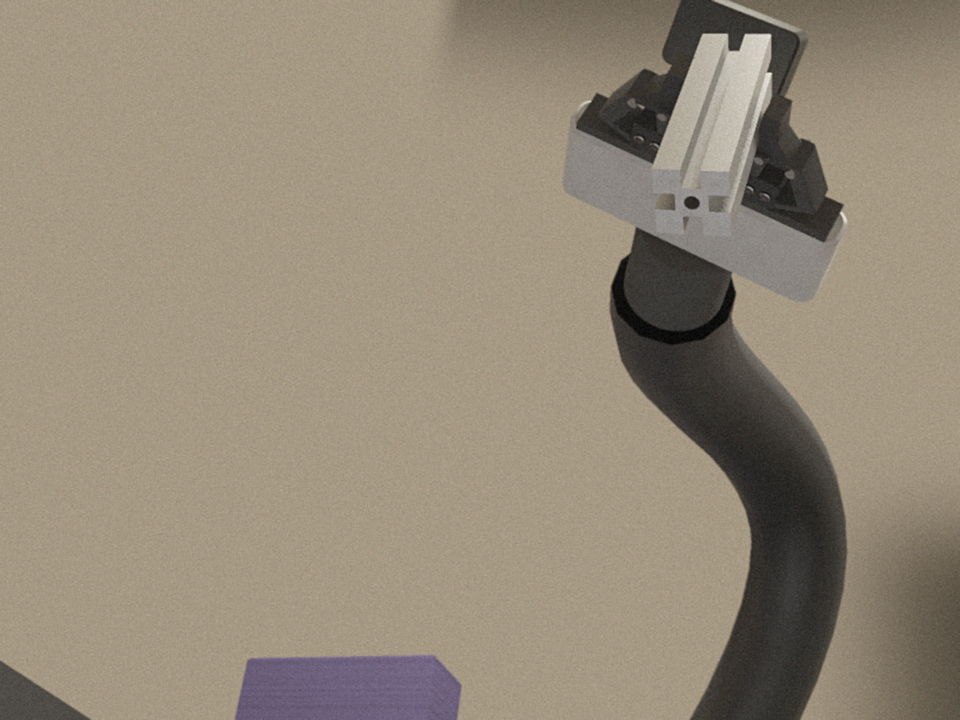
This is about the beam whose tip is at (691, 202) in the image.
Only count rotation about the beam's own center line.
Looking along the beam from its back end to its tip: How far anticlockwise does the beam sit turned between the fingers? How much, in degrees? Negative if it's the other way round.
-19.7
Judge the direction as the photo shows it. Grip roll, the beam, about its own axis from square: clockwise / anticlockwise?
Anticlockwise
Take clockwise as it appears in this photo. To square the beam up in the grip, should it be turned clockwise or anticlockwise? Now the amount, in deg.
Clockwise, 19.7 degrees
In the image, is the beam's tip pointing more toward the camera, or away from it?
Toward
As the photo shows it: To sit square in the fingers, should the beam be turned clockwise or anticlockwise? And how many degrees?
Clockwise, 19.7 degrees
